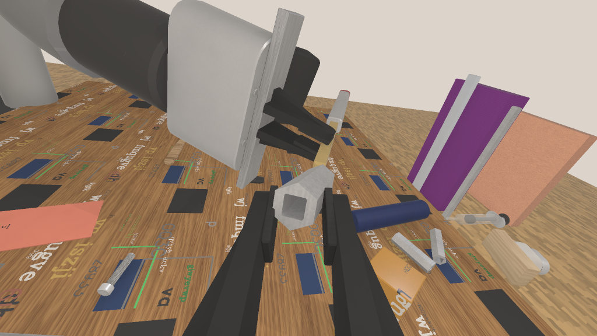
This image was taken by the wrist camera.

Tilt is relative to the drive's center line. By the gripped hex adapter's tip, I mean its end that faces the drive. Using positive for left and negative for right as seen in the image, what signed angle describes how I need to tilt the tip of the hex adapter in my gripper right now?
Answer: 6°

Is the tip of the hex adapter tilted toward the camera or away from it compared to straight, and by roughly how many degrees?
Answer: Away from the camera, 20°

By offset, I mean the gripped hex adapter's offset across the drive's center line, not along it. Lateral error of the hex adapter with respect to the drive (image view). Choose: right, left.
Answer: Right

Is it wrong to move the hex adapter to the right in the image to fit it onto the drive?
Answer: Yes
